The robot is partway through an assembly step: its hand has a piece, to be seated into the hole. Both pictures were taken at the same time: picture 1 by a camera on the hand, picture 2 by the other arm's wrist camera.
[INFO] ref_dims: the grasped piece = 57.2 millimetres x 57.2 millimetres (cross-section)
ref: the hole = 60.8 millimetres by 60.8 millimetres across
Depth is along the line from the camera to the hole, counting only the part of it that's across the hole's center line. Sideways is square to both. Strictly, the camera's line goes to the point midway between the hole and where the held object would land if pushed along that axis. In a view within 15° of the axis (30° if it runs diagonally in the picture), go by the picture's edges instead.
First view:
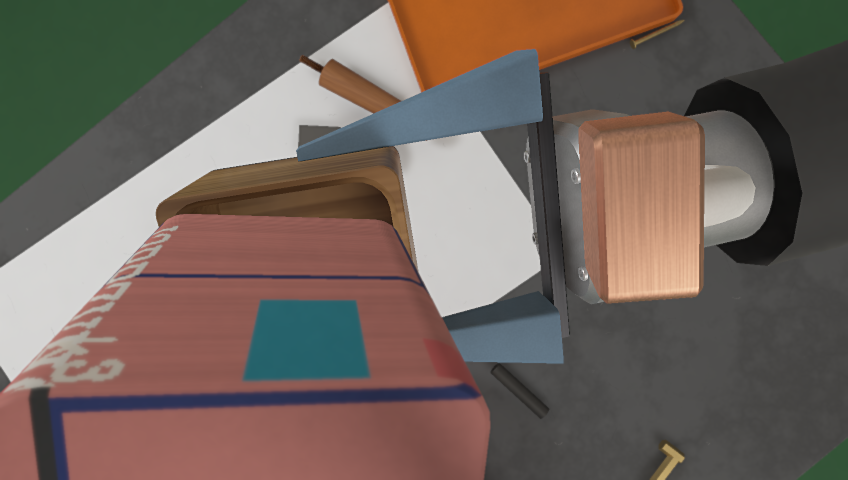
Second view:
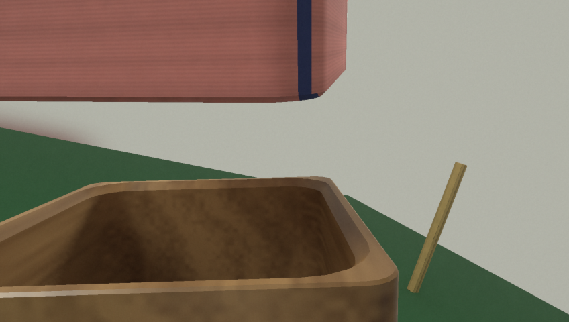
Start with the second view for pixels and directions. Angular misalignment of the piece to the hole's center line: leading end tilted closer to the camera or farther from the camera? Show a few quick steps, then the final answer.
If it were straight, the piece would be seen about 94° from end-on
It's seen about 86° from end-on
Its rear end leans 94 - 86 = 8° closer to the camera, so its leading end points farther from the camera
=> Farther

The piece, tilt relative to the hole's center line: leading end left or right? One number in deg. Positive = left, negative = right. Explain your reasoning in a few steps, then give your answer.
Leading end at (190, 81)
10 mm back along its center line: (185, 27)
If it were straight, that would be at (186, 27)
The difference has a component of 2.0 px left
At about 5.49 px/mm, that's 2.0 / 5.49 = 0.4 mm
Its rear end leans asin(0.4 / 10) = 2° that way, so its leading end points right
=> -2

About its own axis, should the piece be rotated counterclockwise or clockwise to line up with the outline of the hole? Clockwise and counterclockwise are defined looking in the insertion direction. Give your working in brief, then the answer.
Across its leading end, its midline runs from (65, 82) to (335, 80)
Matched to the hole, that would run from (44, 85) to (333, 78)
So it's rolled about 13° clockwise
=> Counterclockwise

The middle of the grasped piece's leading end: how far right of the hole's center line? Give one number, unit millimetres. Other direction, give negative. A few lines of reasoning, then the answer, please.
Leading end at (190, 81), hole at (184, 210)
Gap along the axis ≈ 25.7 mm
Pushed straight in, it lands at (197, 211)
Its miss has a component of 12.4 px right
Scale that way ≈ 5.07 px/mm
Offset = 12.4 / 5.07 = 2.4 mm
=> 2.4

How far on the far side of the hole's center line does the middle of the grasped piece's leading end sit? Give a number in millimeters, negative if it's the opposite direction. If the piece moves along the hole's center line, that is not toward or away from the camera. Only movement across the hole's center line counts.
-1.1

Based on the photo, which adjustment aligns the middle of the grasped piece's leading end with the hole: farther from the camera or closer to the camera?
Farther
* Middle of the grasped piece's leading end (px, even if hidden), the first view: (282, 327)
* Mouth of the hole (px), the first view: (299, 296)
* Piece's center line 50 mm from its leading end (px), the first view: (268, 453)
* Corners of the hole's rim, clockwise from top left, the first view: (168, 213), (384, 179), (418, 370), (224, 400)
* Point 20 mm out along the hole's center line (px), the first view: (287, 326)
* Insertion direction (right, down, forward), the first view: [-0.04, -0.31, 0.95]
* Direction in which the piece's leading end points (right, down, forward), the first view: [-0.18, -0.28, 0.94]
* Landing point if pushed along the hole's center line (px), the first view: (299, 287)

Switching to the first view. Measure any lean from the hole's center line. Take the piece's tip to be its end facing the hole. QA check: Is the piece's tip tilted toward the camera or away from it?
The tip is tilted 4° away from the camera.

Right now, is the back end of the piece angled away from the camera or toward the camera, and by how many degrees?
Toward the camera, 4 degrees
